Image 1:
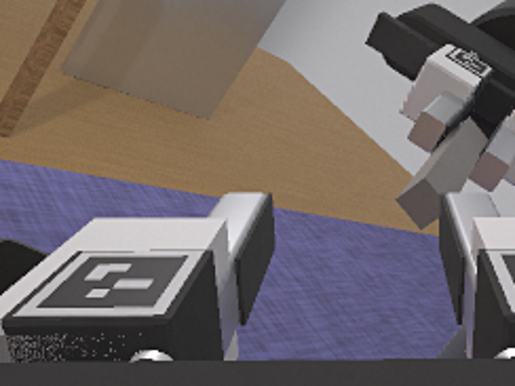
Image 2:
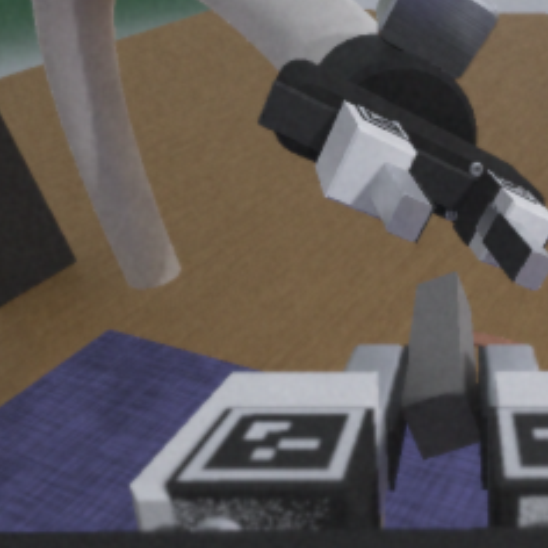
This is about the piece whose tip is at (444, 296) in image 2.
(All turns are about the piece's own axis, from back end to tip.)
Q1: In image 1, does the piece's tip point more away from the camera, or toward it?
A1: toward
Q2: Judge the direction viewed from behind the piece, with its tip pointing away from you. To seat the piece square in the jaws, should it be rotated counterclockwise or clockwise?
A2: clockwise
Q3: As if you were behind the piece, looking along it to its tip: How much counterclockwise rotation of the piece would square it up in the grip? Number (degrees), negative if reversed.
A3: -19
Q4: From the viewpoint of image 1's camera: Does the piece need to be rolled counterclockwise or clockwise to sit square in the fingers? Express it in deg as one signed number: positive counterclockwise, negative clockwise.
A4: 19
